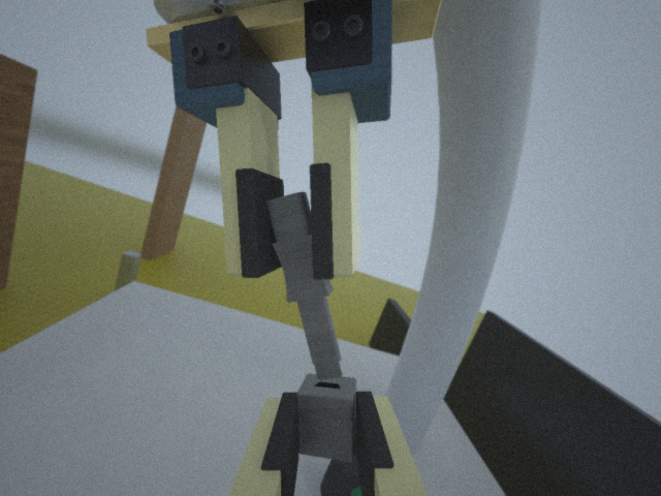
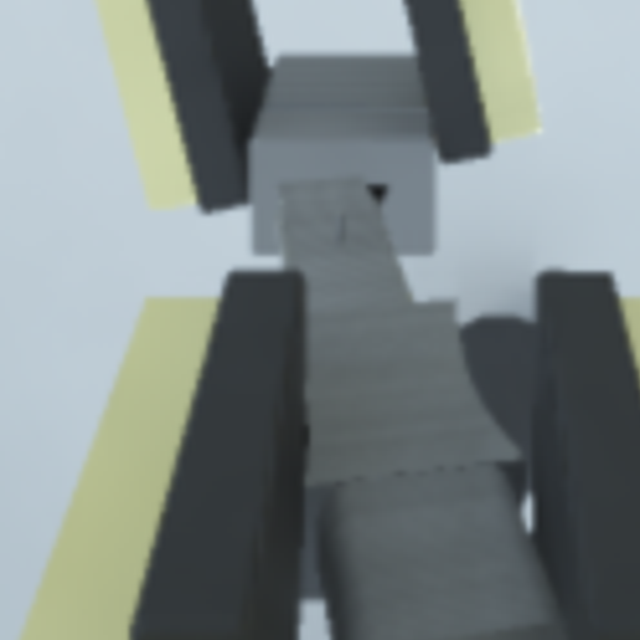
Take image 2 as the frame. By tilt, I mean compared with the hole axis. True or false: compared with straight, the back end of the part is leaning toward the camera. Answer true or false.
true
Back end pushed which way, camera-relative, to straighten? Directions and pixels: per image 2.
Away from the camera.
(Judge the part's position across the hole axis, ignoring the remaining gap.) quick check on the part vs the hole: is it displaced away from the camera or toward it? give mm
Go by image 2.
toward the camera, 3.6 mm
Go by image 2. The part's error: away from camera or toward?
Toward the camera.
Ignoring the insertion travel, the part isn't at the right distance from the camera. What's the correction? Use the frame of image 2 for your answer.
Move it farther from the camera.
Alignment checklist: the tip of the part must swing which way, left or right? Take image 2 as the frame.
right
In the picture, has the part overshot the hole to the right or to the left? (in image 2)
It has overshot to the left.
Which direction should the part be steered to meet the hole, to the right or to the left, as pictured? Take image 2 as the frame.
It should be steered to the right.
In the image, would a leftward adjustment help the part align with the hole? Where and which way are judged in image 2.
No
